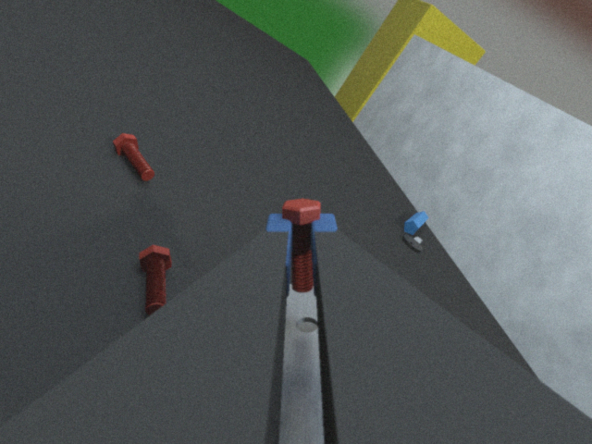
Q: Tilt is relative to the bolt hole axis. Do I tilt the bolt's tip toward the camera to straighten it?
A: No.
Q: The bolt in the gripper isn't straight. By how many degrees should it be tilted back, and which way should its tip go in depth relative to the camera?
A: 9°, tip away from the camera
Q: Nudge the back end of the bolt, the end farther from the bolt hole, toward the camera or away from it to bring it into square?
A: Toward the camera
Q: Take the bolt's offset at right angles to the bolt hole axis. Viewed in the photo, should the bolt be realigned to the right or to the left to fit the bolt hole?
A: Right
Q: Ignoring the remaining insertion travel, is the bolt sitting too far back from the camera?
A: Yes.
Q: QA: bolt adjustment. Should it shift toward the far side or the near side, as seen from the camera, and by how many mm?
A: Near side, 3.9 mm
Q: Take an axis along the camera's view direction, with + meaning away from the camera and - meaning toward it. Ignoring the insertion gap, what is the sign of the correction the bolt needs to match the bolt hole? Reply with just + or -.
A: -
